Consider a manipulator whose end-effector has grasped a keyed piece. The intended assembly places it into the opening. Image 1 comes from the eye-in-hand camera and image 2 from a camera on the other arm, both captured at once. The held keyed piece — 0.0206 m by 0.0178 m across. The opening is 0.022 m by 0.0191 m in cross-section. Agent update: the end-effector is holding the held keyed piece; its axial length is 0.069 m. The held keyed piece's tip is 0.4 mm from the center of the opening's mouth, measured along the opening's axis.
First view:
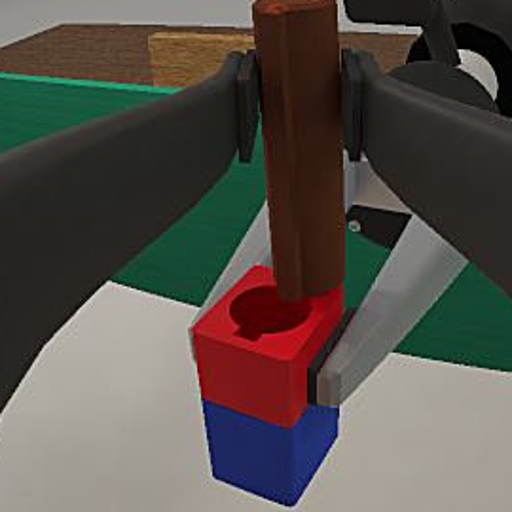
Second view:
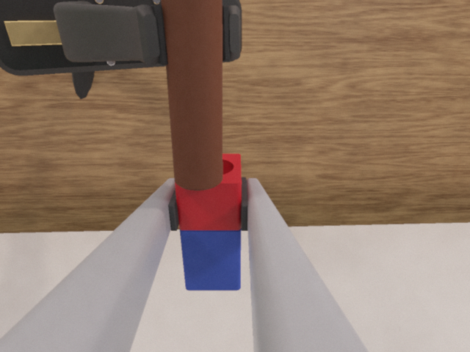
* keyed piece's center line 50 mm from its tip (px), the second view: (193, 32)
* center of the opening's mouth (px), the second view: (210, 166)
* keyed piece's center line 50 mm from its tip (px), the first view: (299, 83)
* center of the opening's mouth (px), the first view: (270, 308)
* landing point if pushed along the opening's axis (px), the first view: (309, 279)
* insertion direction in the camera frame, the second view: [0.00, 0.90, 0.43]
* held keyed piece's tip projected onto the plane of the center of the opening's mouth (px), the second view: (198, 182)
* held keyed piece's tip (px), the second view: (198, 181)
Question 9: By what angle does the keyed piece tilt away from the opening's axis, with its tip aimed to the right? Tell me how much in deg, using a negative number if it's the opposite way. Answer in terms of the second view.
-1
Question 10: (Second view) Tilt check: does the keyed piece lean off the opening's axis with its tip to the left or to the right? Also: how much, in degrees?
left, 1 degree
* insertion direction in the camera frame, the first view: [0.06, 0.95, 0.29]
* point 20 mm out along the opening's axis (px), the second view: (208, 119)
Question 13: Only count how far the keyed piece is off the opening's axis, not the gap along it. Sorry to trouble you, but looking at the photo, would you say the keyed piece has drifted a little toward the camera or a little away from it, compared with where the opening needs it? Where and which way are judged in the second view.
toward
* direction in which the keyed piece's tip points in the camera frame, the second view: [-0.02, 0.91, 0.41]
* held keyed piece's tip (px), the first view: (309, 277)
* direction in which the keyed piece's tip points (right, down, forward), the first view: [0.08, 0.95, 0.30]
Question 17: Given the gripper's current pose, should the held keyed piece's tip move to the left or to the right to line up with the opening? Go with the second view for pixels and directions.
right
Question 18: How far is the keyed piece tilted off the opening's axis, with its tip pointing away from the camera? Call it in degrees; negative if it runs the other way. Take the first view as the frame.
1
